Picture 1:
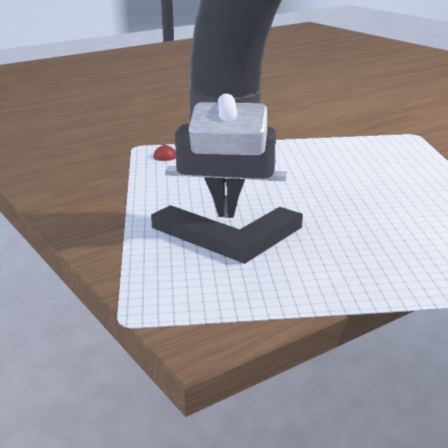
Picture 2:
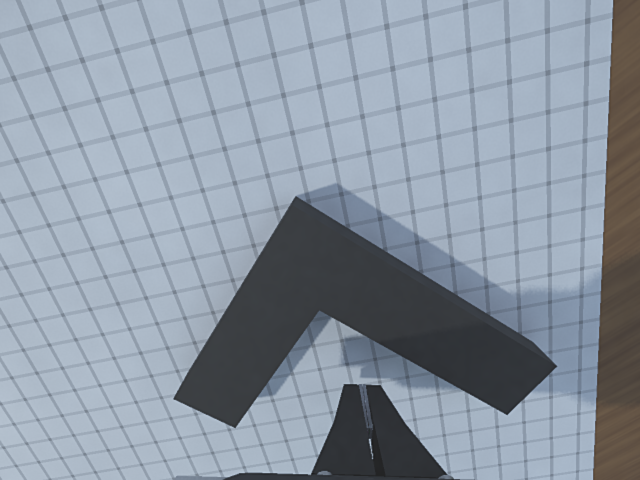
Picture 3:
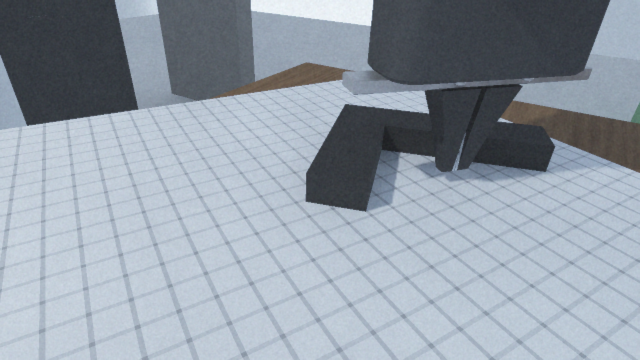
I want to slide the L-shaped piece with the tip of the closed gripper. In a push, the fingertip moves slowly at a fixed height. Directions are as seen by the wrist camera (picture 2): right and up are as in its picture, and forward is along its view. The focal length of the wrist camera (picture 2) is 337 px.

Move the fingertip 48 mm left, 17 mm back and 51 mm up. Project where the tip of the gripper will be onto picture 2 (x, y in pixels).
[242, 274]

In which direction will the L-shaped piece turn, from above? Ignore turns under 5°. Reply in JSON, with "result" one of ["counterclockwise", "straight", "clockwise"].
{"result": "clockwise"}

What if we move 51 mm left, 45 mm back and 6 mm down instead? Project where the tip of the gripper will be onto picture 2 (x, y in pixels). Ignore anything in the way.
[211, 473]

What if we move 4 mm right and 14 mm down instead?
[371, 421]
